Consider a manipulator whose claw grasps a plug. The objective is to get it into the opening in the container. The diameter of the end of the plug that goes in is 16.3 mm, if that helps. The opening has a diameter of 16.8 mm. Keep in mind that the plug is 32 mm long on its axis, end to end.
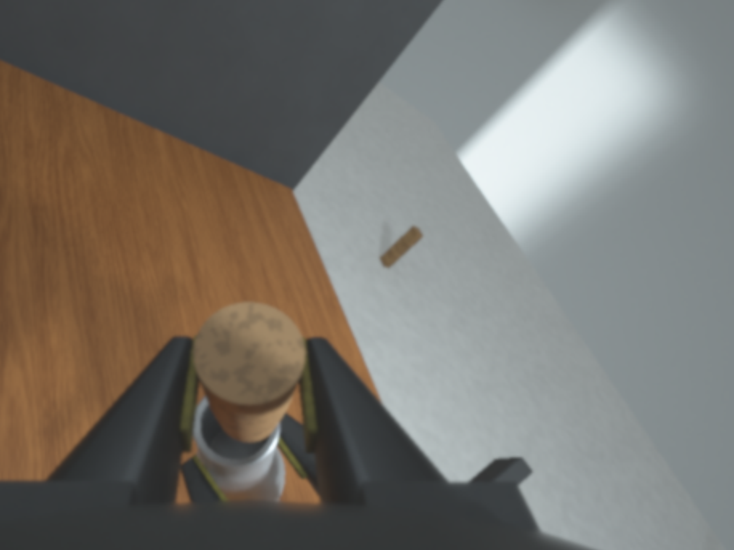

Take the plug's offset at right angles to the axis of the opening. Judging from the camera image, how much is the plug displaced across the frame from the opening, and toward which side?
2.8 mm toward the right
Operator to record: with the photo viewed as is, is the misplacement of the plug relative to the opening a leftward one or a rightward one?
Rightward
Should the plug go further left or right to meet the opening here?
left
